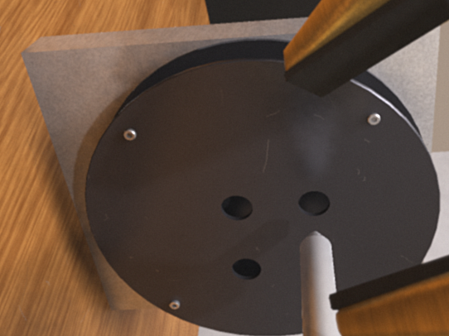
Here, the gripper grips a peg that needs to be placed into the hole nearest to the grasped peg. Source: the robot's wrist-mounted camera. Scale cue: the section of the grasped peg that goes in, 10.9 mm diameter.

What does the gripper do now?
It's lined up and straight, so guide it straight in.

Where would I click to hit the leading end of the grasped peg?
[314, 233]

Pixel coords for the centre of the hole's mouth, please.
[314, 203]

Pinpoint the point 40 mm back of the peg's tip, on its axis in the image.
[321, 332]

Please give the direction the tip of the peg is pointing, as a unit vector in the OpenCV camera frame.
[0.00, -0.46, 0.89]

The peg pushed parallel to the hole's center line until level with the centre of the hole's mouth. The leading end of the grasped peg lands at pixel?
[312, 202]
